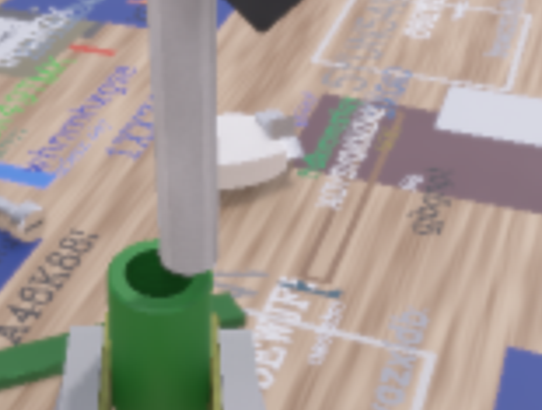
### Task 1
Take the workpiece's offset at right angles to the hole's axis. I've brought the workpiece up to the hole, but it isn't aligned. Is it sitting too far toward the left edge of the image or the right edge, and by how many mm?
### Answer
The right edge, 3.4 mm
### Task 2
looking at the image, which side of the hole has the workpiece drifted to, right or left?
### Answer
right
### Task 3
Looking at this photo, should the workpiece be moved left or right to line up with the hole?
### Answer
It should be moved left.
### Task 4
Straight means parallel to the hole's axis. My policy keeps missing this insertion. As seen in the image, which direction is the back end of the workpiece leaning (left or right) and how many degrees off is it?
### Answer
Left, 2 degrees
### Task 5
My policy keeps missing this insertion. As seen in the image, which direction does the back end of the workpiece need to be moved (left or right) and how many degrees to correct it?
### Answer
Right, 2 degrees
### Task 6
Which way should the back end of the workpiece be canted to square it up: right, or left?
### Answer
It should be canted right.
